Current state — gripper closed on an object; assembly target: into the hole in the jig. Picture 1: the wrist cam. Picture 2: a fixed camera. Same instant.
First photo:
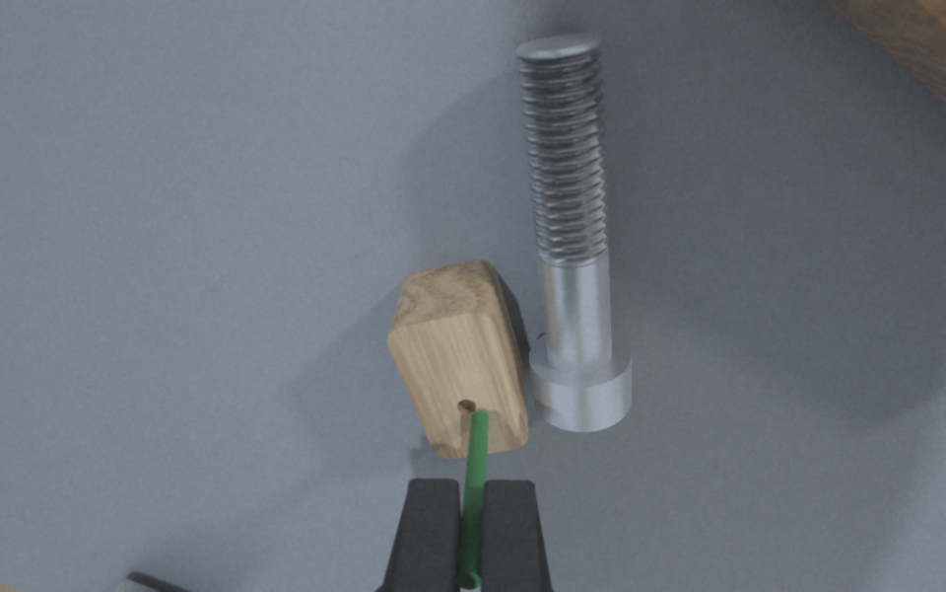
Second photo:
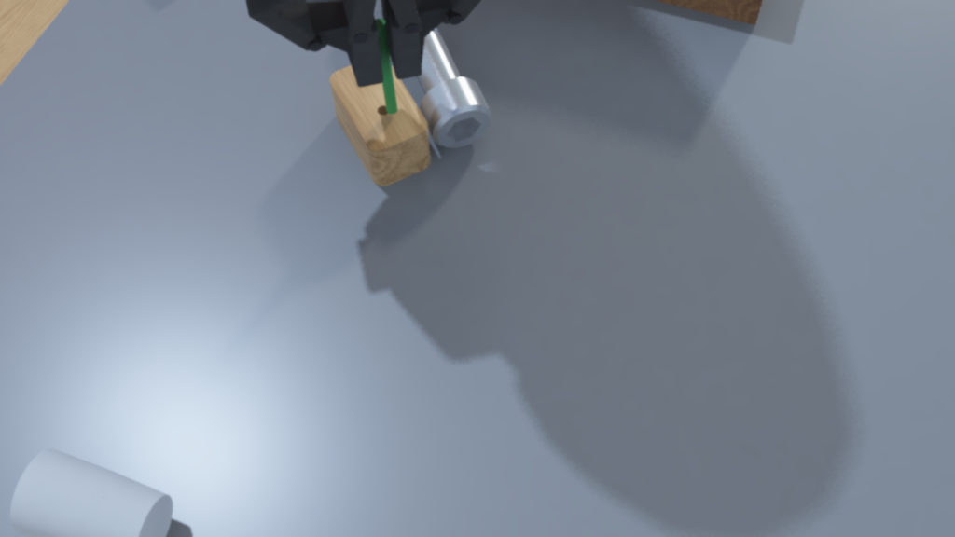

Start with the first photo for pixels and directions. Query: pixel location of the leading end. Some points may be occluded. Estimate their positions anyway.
(479, 418)
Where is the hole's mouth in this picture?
(466, 406)
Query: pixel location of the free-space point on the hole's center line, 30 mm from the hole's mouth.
(458, 513)
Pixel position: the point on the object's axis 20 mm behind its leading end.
(475, 479)
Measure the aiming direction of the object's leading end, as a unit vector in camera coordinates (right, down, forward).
[0.06, -0.45, 0.89]
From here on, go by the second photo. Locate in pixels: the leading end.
(392, 109)
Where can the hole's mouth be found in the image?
(383, 110)
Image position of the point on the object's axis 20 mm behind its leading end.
(386, 72)
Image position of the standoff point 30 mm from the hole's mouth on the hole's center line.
(376, 58)
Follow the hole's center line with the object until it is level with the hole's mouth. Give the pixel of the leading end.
(392, 112)
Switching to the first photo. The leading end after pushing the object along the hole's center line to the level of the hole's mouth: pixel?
(480, 413)
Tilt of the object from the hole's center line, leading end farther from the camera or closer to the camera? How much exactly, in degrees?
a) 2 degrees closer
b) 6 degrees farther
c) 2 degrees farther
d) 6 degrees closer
b
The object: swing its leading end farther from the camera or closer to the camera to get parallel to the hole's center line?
closer
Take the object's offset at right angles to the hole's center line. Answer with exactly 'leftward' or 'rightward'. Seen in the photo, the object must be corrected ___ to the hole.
leftward
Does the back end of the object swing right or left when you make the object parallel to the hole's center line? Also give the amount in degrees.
1 degree right
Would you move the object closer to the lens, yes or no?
Yes
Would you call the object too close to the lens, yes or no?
No
